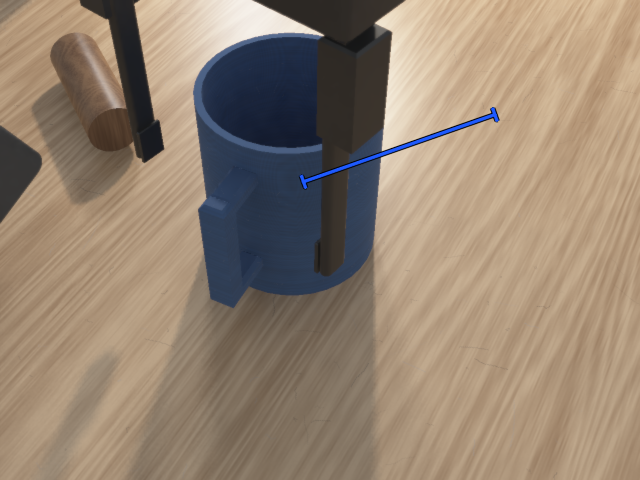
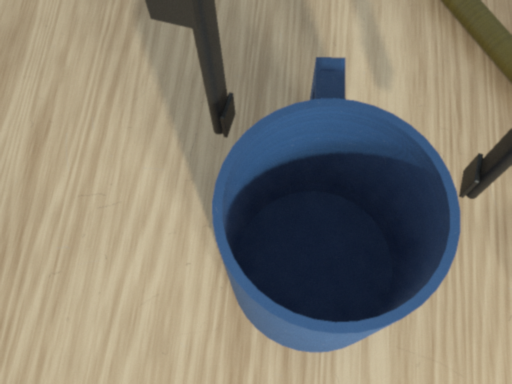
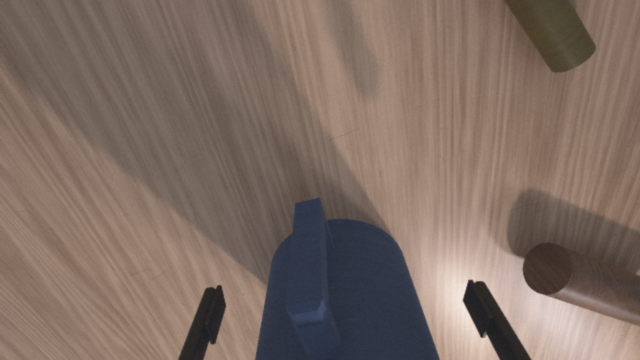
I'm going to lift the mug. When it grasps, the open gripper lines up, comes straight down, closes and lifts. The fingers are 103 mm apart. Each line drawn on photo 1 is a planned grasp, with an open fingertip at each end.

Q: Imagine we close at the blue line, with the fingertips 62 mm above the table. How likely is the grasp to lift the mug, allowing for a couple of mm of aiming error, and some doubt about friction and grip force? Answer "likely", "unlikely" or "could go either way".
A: likely
